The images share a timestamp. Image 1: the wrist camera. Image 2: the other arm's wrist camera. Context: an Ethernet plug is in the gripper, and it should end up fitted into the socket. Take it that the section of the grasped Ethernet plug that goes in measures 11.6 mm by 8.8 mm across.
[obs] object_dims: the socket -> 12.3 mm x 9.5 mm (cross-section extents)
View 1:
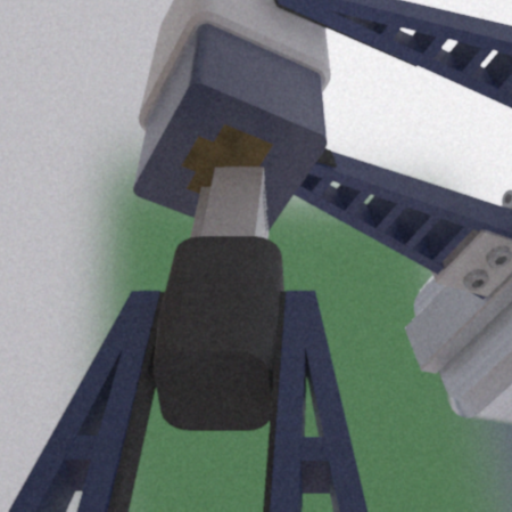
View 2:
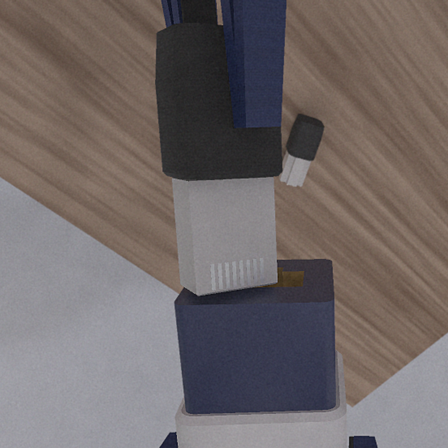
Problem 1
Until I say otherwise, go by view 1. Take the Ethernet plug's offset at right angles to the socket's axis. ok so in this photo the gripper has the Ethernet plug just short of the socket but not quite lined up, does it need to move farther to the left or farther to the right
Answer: farther to the left
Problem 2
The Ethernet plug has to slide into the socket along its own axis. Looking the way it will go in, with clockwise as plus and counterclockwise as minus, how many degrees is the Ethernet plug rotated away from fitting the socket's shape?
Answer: -31°
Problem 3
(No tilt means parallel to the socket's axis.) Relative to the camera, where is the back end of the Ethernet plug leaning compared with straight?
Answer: Toward the camera
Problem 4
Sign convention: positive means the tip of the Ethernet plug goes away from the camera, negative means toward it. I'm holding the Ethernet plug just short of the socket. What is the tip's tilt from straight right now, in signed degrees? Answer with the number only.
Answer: 2
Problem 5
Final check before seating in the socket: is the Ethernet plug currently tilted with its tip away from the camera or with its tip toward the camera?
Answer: It is tilted with its tip 2° away from the camera.
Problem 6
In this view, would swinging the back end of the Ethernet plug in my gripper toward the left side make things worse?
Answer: Yes
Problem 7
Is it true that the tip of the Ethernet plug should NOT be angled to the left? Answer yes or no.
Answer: no
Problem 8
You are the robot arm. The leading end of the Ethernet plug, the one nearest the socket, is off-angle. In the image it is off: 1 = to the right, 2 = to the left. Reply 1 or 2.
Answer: 1
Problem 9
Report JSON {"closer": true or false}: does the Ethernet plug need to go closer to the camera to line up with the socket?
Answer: {"closer": true}
